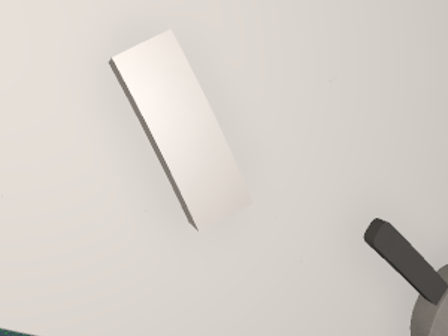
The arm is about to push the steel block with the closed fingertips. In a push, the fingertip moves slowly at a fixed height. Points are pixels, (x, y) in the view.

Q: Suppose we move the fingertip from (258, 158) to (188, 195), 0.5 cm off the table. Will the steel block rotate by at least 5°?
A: Yes.

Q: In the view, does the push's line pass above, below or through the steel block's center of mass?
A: Below it

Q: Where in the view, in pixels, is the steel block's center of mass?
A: (182, 131)

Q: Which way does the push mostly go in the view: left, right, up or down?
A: left
